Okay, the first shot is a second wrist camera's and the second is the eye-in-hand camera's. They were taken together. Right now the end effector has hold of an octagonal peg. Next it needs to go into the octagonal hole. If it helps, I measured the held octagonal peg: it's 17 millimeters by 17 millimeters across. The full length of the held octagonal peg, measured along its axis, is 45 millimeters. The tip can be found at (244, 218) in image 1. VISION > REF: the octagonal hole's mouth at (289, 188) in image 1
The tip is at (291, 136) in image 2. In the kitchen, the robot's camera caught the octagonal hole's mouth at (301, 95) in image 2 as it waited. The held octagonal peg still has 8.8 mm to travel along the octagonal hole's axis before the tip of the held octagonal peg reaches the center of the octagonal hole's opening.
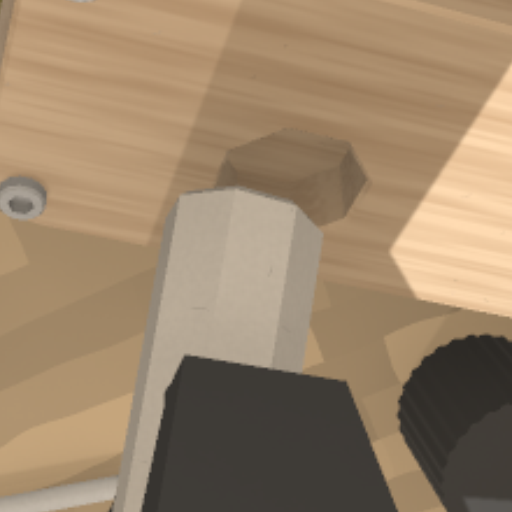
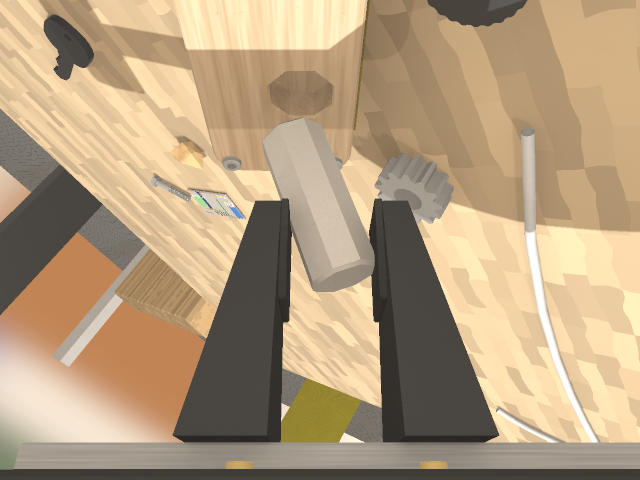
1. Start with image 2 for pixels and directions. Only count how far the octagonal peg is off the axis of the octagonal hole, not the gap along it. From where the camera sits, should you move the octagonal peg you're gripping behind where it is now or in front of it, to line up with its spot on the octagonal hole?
In front
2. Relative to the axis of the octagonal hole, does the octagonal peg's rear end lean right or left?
Right
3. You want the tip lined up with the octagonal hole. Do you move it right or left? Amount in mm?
2.5 mm right
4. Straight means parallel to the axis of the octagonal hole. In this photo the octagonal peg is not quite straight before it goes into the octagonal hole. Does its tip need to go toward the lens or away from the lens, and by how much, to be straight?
Away from the lens, 4°
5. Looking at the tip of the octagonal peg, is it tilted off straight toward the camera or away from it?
Toward
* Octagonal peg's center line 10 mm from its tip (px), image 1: (231, 300)
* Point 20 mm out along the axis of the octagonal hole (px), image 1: (296, 322)
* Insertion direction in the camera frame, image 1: [0.00, -0.88, 0.47]
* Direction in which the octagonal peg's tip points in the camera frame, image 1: [0.16, -0.97, 0.18]
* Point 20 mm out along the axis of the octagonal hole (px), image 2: (299, 153)
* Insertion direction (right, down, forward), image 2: [0.00, -0.88, 0.47]
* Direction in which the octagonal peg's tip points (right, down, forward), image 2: [-0.33, -0.87, 0.37]
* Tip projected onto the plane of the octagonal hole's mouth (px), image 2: (291, 112)
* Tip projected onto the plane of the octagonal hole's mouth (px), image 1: (243, 160)
